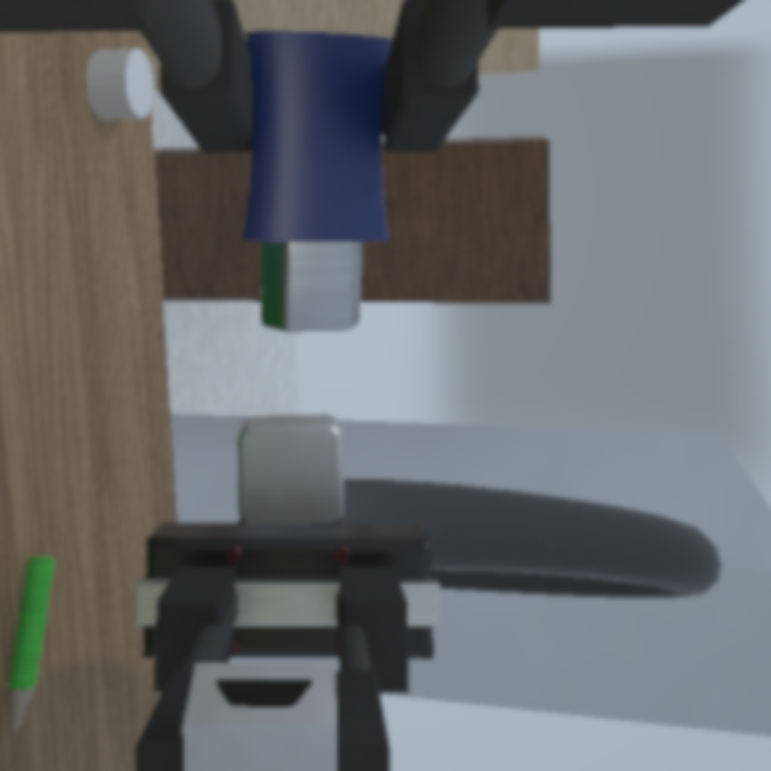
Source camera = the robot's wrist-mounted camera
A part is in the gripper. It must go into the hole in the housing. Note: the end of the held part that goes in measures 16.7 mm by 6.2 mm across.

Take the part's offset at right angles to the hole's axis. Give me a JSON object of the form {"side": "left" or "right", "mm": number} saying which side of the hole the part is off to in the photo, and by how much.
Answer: {"side": "right", "mm": 9.3}

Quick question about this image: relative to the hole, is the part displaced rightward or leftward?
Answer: It's displaced rightward.

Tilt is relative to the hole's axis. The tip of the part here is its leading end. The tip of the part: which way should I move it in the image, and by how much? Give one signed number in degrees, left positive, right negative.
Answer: -2°

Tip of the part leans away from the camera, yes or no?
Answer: No

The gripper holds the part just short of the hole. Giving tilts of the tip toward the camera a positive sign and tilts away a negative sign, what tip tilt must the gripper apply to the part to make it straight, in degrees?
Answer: -6°

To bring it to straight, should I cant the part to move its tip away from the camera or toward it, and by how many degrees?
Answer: Tip away from the camera, 6°

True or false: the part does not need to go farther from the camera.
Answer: False

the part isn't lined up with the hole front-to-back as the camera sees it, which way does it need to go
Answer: back, away from the camera
